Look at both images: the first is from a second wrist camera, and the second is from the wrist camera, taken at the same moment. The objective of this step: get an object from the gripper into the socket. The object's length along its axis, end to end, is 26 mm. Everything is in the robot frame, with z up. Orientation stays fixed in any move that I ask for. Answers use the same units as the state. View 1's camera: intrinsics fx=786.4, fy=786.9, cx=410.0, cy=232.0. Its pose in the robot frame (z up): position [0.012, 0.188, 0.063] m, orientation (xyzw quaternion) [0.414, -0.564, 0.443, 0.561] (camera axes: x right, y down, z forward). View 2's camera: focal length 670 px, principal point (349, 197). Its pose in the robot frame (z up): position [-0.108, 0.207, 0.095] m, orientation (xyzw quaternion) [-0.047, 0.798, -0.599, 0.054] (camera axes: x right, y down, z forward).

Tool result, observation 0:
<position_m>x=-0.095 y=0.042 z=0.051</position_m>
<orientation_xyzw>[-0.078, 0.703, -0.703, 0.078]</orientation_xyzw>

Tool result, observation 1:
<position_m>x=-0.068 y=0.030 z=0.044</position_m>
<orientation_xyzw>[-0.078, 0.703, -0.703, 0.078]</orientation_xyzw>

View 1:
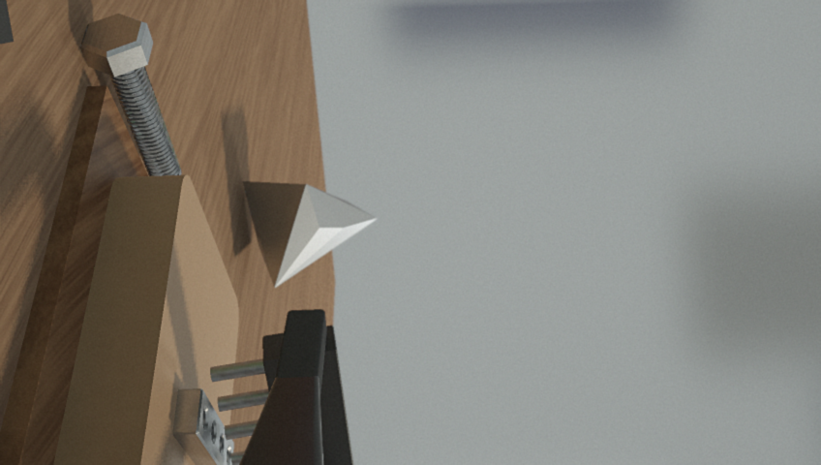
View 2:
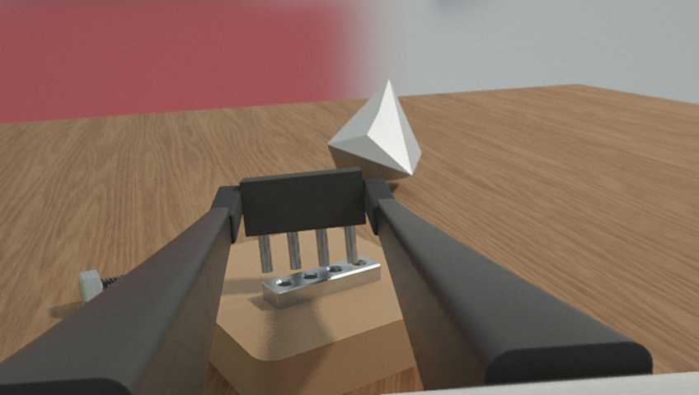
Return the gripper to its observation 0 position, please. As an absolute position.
x=-0.095 y=0.042 z=0.051

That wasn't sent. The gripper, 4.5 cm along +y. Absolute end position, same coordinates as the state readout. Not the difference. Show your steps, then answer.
Now at x=-0.068 y=0.030 z=0.044
Move by x=0.000 y=0.045 z=0.000
x: -0.068 + 0.000 = -0.068
y: 0.030 + 0.045 = 0.075
z: 0.044 + 0.000 = 0.044
Final answer: x=-0.068 y=0.075 z=0.044
